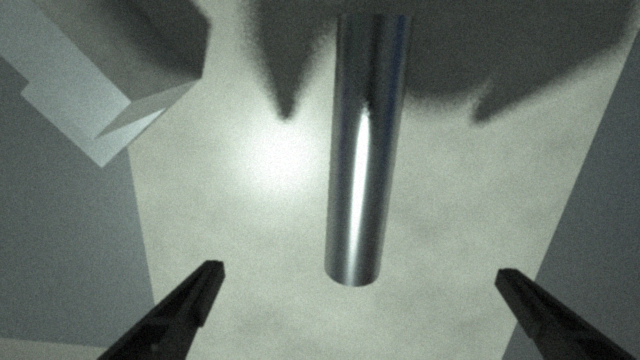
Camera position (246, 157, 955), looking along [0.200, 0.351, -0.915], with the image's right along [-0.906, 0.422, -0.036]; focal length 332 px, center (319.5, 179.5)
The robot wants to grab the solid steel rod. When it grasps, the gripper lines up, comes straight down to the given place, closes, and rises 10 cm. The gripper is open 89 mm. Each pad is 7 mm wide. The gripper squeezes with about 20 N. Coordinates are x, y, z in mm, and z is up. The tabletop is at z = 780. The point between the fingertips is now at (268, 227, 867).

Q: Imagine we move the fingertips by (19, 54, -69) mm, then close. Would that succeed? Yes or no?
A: No
